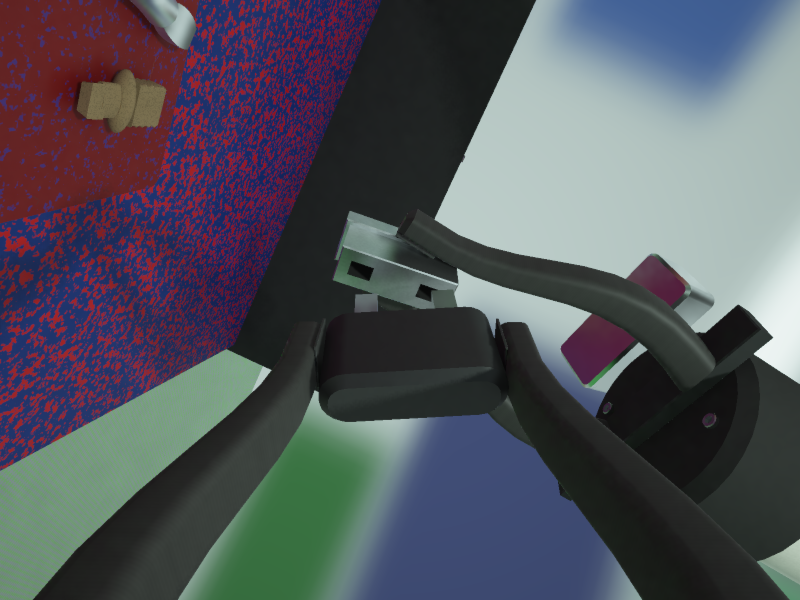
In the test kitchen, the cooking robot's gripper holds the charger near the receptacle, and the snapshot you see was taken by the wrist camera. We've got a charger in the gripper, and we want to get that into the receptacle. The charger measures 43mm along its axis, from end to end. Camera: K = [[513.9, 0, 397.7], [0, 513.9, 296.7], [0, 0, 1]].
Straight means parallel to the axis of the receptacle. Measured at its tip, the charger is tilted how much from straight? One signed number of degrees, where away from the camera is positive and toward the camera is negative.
-2°

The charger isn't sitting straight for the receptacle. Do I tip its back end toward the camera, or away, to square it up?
Toward

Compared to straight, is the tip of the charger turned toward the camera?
Yes

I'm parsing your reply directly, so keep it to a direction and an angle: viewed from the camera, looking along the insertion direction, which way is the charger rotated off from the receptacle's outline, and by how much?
counterclockwise 22°

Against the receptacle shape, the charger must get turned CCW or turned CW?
CW

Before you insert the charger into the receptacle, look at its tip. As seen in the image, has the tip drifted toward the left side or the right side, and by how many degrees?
The left side, 5 degrees

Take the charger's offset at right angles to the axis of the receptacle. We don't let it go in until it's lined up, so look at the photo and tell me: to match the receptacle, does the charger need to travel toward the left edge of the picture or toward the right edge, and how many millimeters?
Toward the left edge, 3.2 mm
